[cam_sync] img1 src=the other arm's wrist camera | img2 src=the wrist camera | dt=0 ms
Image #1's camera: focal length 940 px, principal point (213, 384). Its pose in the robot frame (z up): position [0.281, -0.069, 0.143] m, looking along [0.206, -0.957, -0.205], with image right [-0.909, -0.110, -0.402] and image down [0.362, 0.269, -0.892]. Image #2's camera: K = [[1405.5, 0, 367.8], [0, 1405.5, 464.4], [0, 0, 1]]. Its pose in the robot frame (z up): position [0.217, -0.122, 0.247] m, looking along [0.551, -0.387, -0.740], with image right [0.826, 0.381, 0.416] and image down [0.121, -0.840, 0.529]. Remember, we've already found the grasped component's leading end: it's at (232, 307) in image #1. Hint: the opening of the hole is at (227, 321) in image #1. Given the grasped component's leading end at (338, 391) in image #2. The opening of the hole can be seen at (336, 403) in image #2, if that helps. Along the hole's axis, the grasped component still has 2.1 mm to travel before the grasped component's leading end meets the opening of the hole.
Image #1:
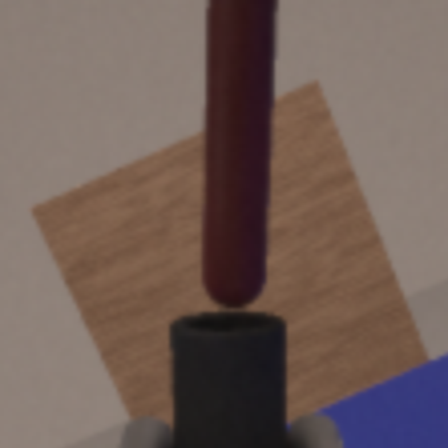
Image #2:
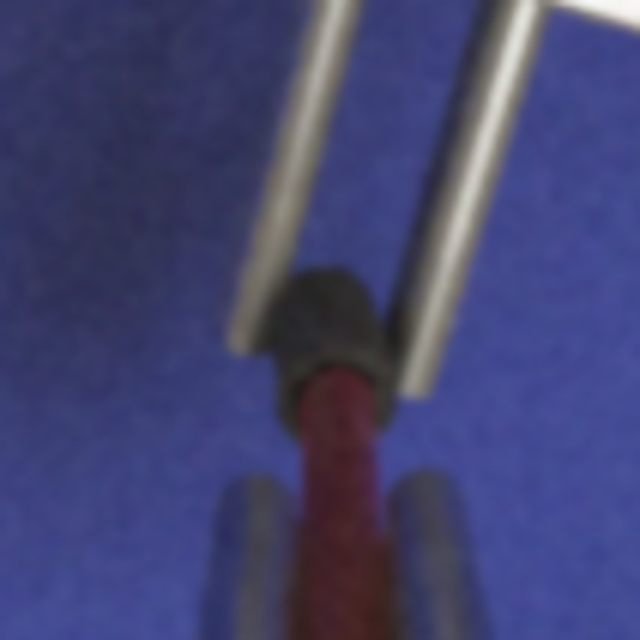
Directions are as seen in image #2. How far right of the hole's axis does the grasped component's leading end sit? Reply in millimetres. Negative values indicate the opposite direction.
0

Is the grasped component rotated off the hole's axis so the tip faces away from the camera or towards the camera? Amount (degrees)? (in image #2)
Away, 2°

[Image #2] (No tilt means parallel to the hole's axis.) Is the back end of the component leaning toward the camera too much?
Yes

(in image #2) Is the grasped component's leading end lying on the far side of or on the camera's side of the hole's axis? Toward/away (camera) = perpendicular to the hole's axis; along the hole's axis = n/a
Camera's side
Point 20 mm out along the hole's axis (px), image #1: (223, 149)
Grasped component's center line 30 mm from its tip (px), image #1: (241, 33)
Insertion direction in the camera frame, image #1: [0.03, 0.96, 0.27]
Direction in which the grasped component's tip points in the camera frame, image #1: [-0.02, 0.96, 0.29]
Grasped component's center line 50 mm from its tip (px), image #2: (344, 626)
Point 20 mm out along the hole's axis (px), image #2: (347, 484)
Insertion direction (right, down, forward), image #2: [-0.07, -0.44, 0.90]
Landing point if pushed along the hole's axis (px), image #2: (336, 384)
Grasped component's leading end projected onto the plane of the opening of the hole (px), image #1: (233, 325)

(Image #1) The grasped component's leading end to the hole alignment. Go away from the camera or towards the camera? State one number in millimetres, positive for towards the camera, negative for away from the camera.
-2
